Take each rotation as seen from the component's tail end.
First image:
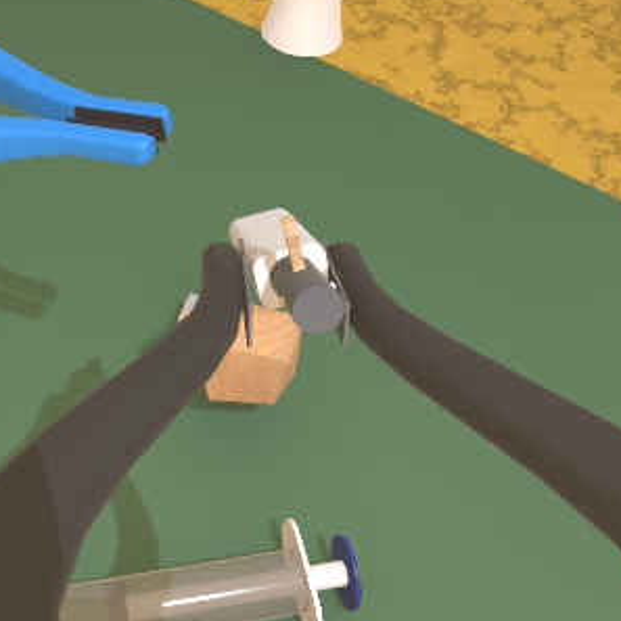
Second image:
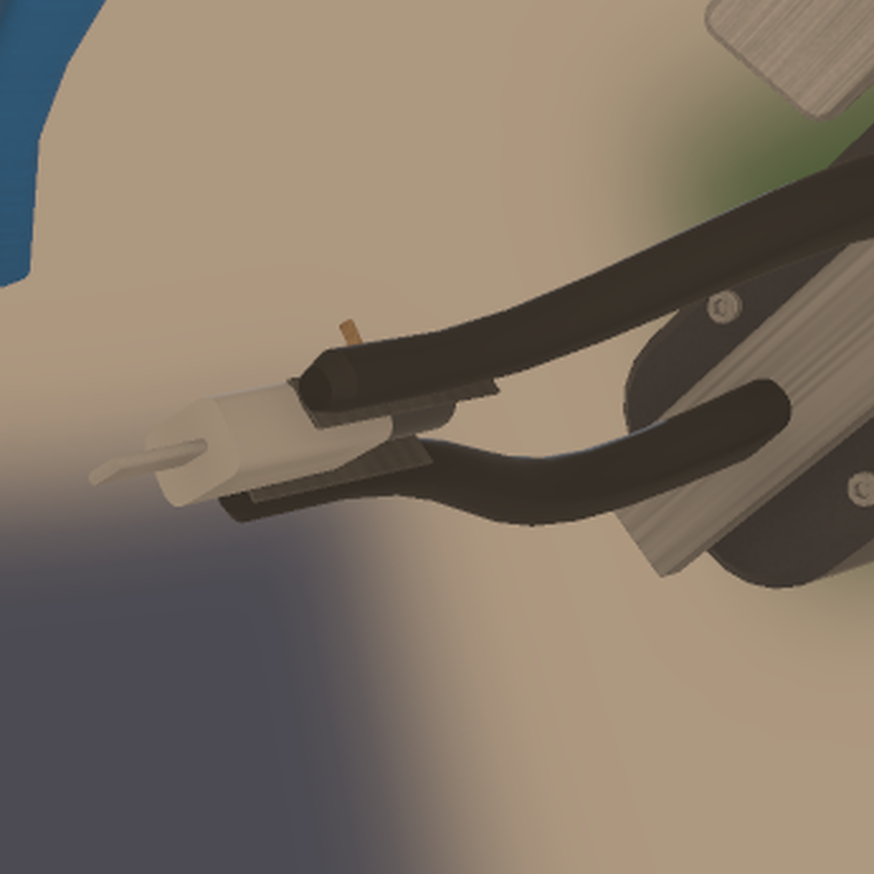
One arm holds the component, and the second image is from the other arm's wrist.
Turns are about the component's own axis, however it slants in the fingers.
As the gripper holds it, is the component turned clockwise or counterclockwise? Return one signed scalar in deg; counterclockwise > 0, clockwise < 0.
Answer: 13.9
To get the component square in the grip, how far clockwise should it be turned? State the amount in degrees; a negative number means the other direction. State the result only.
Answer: 13.9
